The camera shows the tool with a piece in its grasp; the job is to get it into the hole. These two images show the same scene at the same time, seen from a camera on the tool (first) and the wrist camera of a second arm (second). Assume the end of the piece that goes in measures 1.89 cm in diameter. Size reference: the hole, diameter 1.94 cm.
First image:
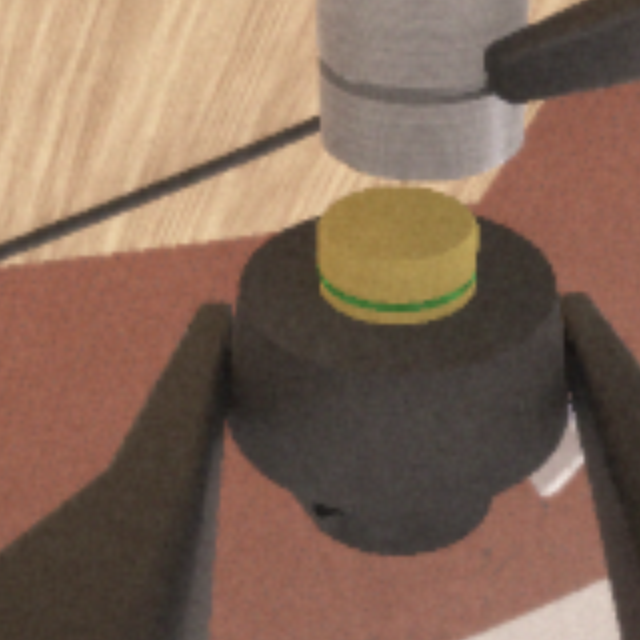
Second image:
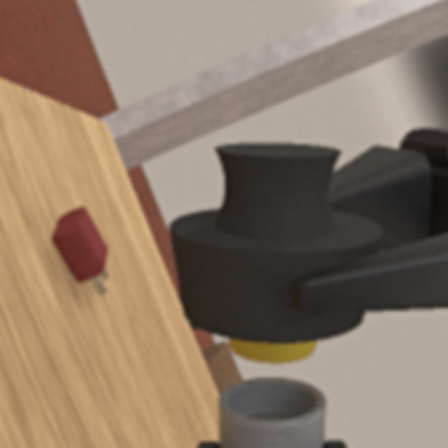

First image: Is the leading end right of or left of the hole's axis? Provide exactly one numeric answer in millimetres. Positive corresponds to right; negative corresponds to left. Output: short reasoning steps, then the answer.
Leading end at (397, 221), hole at (421, 134)
Gap along the axis ≈ 10.6 mm
Pushed straight in, it lands at (397, 141)
Its miss has a component of 24.2 px left
Scale that way ≈ 8.76 px/mm
Offset = 24.2 / 8.76 = 2.8 mm
Answer: -2.8
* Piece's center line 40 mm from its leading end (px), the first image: (397, 477)
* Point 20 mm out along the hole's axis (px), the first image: (420, 279)
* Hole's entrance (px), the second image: (272, 398)
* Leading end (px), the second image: (272, 347)
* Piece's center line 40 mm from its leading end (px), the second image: (277, 161)
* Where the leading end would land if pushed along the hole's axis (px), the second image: (271, 392)

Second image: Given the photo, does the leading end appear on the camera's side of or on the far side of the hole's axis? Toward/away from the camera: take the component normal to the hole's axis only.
Far side
